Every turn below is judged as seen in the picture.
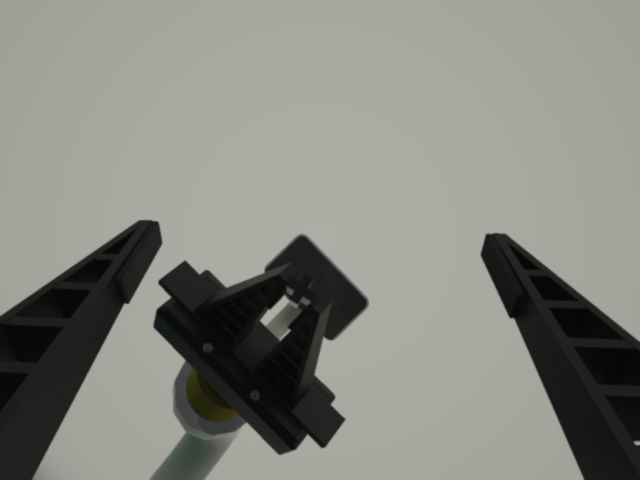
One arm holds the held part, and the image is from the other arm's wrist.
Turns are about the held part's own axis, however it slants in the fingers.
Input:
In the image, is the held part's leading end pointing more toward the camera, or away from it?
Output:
Toward

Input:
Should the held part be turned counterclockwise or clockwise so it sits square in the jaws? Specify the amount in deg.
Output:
Clockwise, 12 deg
